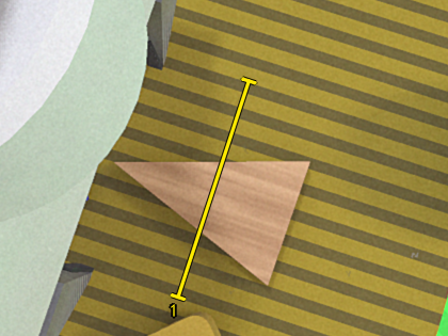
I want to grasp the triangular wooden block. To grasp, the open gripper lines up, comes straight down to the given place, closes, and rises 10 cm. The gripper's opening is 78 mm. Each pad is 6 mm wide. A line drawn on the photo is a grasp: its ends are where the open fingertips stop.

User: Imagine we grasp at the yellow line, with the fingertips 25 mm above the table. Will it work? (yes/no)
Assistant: no
